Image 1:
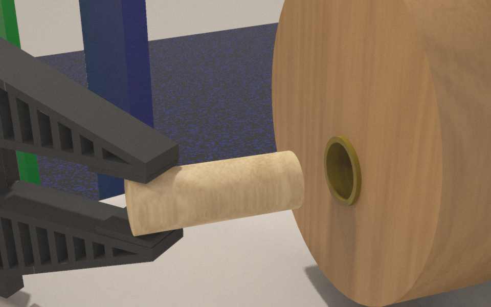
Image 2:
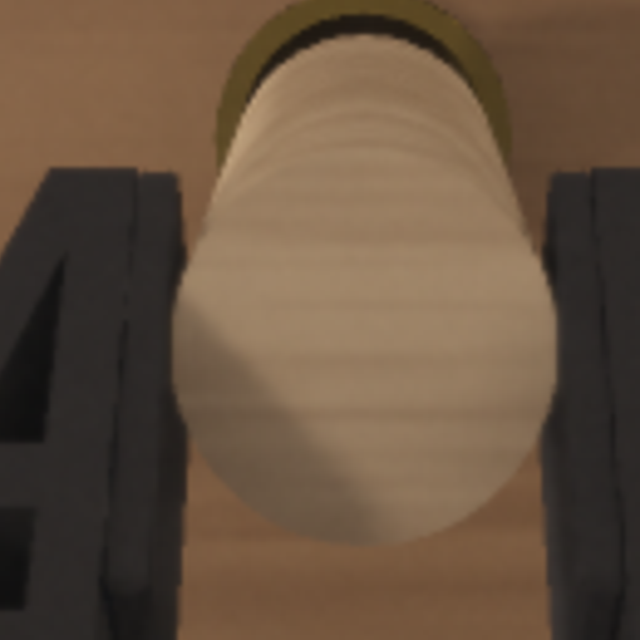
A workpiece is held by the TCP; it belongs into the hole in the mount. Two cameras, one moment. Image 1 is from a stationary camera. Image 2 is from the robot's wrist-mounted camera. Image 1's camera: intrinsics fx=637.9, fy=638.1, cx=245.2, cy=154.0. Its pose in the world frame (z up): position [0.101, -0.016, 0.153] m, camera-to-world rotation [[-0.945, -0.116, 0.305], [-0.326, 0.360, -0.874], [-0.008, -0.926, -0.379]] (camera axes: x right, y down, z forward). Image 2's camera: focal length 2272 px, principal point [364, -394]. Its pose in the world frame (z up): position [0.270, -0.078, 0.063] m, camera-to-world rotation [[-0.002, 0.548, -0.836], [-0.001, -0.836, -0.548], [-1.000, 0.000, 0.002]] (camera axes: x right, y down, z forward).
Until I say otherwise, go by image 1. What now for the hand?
It's lined up and straight, so guide it straight in.
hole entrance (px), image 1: [339, 171]
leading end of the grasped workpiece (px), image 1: [292, 179]
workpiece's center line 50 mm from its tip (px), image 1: [146, 202]
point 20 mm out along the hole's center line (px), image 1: [286, 179]
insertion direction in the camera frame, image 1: [0.94, -0.13, 0.30]
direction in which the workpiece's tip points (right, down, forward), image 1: [0.95, -0.13, 0.30]
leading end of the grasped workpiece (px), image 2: [364, 168]
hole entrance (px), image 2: [363, 138]
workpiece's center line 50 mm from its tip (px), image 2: [364, 323]
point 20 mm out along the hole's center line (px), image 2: [362, 177]
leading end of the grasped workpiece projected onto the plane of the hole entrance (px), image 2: [364, 134]
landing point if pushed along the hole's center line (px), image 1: [339, 172]

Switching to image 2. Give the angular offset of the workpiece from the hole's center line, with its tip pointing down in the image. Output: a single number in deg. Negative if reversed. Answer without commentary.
0

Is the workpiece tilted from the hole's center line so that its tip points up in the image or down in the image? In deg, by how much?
0°
